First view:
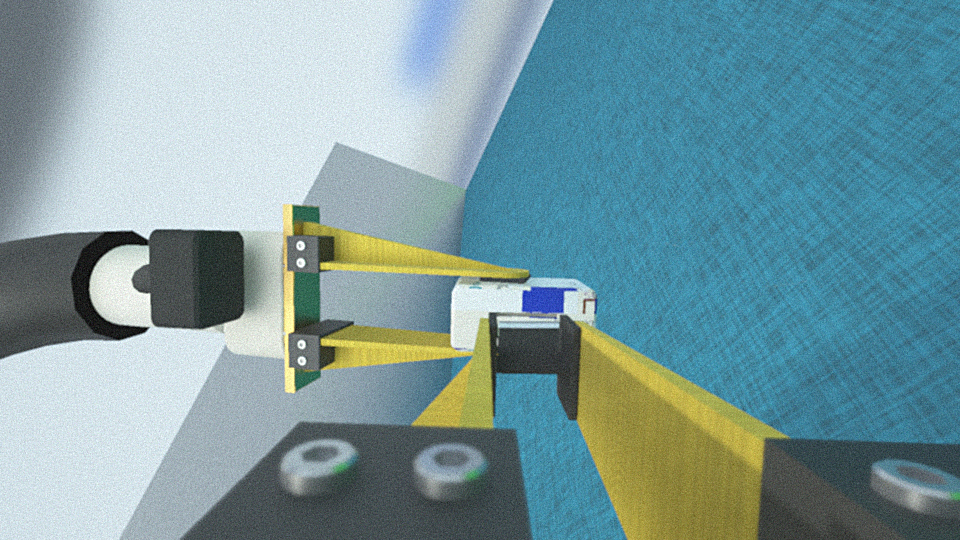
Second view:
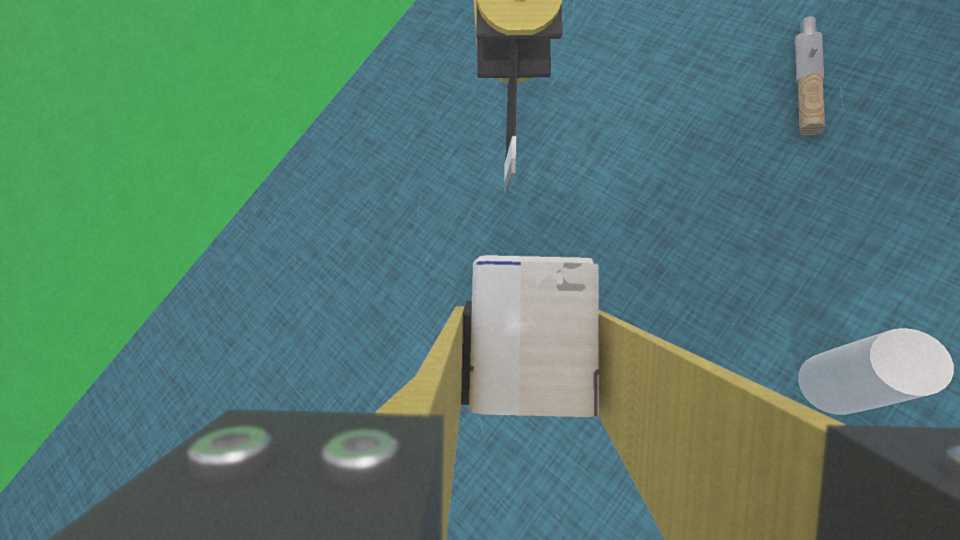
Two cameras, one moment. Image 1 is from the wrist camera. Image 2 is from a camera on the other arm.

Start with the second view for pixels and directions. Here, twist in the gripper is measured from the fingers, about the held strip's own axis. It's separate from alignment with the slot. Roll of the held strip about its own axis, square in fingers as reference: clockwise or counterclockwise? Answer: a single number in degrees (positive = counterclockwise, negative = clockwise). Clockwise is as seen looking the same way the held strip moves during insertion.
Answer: 2

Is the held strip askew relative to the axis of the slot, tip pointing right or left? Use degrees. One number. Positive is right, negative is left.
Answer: -1

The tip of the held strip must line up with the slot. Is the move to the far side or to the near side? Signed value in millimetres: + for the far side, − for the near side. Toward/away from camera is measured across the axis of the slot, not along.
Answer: 0.0

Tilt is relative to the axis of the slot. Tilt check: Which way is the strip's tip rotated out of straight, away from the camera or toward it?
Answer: The tip is rotated 2° away from the camera.

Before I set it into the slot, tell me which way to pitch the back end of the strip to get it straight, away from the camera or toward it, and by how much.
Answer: Away from the camera by 2°

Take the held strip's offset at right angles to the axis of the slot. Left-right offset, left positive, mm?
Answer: 2.5 mm

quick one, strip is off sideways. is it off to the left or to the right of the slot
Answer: to the left

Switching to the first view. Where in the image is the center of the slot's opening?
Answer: (526, 315)

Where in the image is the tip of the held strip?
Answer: (533, 322)

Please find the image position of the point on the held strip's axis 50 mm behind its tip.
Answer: (545, 365)

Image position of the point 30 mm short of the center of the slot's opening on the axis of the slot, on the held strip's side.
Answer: (533, 331)

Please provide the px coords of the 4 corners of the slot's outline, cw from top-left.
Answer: (496, 312), (557, 314), (557, 318), (496, 316)

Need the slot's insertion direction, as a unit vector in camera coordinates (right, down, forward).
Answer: [0.02, -0.10, 0.99]

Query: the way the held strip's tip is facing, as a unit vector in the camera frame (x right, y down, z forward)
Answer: [0.05, -0.11, 0.99]

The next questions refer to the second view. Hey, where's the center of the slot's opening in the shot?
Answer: (515, 270)

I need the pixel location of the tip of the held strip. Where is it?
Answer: (509, 184)

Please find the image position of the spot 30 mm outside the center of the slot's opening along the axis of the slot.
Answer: (517, 170)

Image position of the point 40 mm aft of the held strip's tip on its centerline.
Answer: (512, 54)

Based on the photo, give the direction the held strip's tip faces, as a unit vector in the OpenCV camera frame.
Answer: [-0.03, 1.00, -0.07]

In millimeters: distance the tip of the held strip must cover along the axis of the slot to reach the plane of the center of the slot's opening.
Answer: 25.7 mm

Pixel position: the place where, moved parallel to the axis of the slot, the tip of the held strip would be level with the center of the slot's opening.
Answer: (507, 270)

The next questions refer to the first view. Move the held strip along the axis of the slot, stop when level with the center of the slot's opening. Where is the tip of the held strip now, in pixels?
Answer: (527, 309)

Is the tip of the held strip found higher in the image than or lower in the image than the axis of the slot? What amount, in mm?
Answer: higher, 2.5 mm
